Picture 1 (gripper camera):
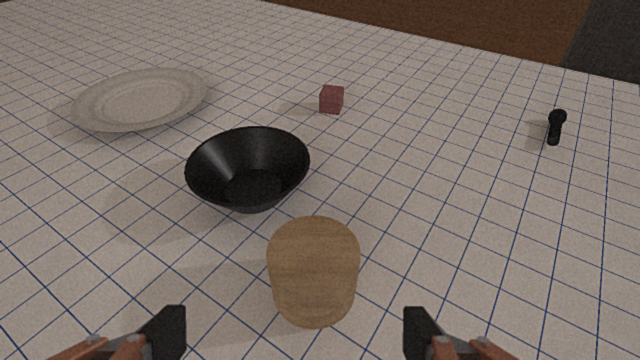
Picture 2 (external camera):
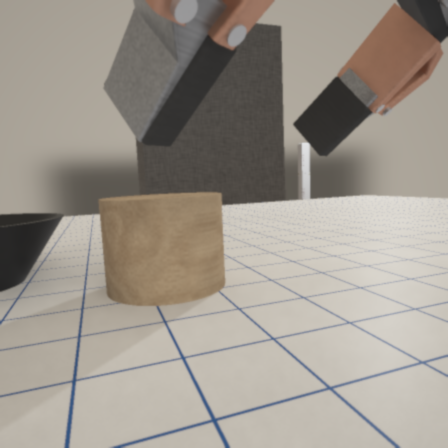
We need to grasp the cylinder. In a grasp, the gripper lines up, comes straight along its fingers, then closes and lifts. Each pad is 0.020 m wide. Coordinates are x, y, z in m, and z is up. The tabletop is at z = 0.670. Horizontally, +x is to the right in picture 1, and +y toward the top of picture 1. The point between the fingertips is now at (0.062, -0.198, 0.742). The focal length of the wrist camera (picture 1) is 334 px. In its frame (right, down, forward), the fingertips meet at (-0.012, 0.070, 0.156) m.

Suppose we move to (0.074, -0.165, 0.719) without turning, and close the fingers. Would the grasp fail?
Yes

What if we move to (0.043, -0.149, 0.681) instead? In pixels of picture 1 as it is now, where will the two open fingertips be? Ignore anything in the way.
(203, 293) and (347, 294)
